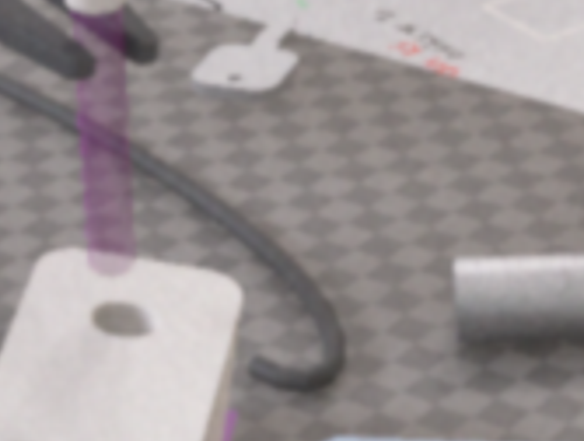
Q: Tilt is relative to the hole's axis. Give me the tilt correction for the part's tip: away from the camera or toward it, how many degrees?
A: Toward the camera, 4°
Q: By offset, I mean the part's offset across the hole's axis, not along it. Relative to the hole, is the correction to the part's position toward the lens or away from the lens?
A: Toward the lens
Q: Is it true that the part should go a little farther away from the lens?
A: No
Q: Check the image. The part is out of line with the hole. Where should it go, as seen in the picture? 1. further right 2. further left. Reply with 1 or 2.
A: 1
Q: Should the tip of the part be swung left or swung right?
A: It should be swung left.
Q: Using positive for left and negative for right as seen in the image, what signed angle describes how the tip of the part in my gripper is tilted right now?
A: -7°
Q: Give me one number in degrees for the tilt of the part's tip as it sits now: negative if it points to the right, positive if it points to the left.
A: -7°
